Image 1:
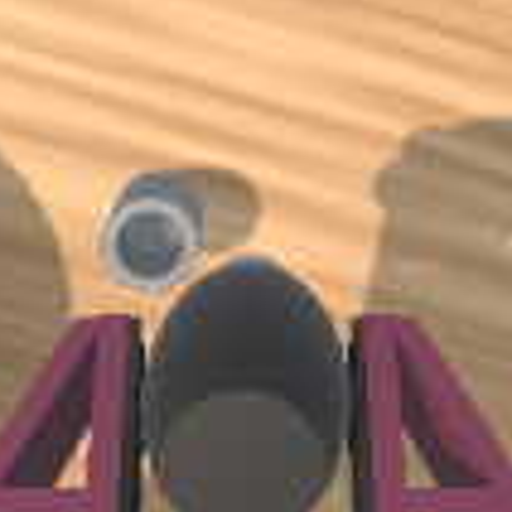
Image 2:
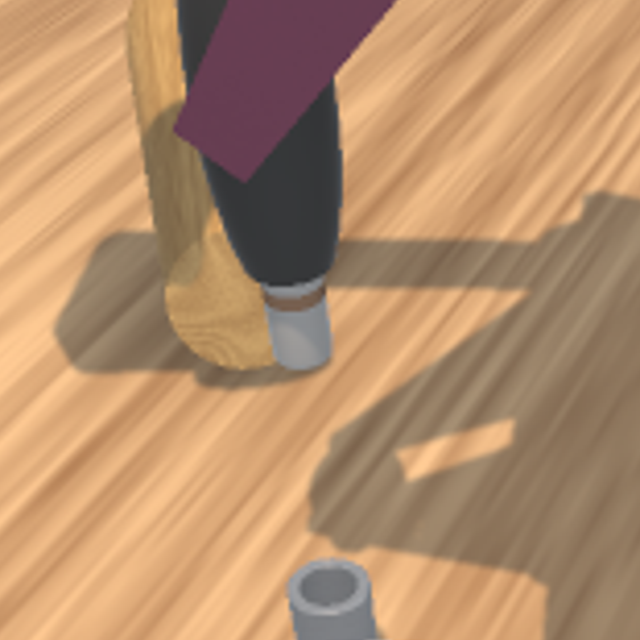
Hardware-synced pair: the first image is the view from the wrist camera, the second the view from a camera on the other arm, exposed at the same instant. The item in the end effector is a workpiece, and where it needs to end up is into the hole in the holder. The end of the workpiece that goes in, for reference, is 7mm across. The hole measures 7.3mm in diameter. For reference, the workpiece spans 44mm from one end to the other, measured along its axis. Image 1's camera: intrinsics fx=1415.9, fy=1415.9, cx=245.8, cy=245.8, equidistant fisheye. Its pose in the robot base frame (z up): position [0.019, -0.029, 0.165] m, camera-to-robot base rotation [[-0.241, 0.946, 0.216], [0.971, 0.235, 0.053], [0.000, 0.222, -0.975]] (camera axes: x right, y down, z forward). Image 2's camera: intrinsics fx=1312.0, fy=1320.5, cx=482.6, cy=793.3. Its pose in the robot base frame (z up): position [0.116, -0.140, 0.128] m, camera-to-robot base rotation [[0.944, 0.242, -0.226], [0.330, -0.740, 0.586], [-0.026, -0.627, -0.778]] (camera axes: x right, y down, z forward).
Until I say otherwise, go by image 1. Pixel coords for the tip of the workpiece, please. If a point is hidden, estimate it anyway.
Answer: (251, 290)
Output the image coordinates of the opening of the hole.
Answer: (149, 245)
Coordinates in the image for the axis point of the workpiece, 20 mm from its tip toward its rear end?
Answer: (248, 354)
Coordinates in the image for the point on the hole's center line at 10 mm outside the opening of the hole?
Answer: (143, 267)
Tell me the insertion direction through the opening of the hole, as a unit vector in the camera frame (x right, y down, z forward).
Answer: [0.00, -0.22, 0.98]
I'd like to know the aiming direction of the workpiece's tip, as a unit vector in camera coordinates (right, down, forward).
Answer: [0.02, -0.22, 0.98]
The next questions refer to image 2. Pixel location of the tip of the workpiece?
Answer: (303, 352)
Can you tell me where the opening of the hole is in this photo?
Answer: (328, 583)
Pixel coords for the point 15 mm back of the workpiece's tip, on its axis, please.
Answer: (283, 227)
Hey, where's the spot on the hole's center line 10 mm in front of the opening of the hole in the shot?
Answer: (318, 520)
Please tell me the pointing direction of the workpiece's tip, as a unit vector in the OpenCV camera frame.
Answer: [0.03, 0.61, 0.79]
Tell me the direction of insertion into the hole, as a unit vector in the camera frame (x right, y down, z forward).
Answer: [0.03, 0.63, 0.78]
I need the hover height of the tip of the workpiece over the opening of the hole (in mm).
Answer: 25
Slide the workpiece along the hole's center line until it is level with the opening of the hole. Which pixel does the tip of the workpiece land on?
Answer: (329, 526)
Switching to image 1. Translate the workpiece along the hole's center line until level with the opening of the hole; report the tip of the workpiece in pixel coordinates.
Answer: (250, 230)
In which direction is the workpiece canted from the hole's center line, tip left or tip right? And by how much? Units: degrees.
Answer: 1° right
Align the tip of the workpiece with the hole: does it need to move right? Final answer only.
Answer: no
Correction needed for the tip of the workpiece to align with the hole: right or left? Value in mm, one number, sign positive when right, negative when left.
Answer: -11
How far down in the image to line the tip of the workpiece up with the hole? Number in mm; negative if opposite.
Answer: 2
